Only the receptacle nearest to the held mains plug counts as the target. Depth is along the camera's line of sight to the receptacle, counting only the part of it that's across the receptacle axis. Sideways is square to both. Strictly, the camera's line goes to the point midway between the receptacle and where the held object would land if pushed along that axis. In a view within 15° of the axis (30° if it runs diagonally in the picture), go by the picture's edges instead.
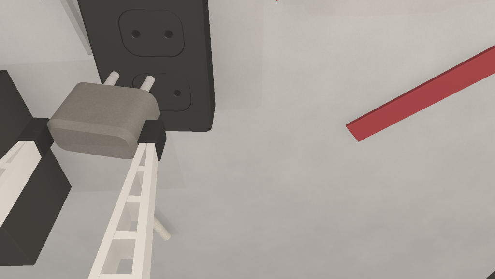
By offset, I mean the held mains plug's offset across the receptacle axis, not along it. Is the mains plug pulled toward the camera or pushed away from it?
pushed

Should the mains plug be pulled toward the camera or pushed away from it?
pulled

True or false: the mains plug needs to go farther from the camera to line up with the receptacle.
False

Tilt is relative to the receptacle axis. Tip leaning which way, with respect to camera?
Toward the camera.

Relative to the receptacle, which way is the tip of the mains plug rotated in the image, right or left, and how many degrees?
Right, 5 degrees

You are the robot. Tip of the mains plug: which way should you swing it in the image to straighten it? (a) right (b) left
b

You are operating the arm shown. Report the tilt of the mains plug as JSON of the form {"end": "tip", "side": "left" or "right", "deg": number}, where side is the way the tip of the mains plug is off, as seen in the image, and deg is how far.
{"end": "tip", "side": "right", "deg": 5}
